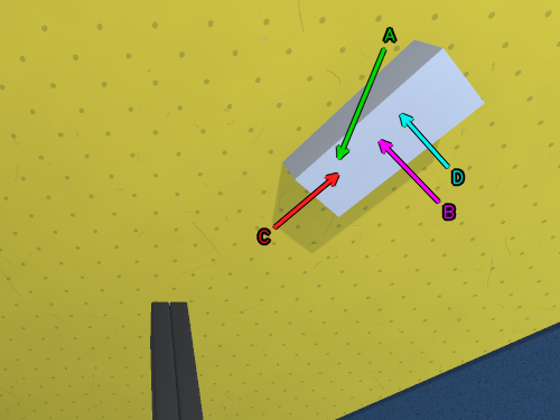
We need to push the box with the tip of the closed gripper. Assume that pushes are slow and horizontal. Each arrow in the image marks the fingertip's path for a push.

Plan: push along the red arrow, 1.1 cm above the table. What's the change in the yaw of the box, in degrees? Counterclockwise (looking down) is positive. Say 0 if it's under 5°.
0
